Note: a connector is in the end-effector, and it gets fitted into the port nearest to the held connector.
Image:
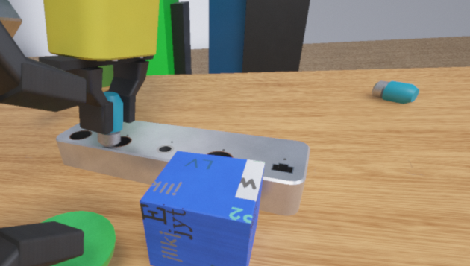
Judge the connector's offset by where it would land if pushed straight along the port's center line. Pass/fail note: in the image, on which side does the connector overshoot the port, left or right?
Left
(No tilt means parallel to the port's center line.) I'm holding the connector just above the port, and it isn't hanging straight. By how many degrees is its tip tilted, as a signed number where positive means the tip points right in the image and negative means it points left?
-10°
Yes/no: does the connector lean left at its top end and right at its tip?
no
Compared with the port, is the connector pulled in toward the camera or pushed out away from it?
Pulled in
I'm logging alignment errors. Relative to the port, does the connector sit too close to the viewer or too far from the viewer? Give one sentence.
It sits too close to the viewer.
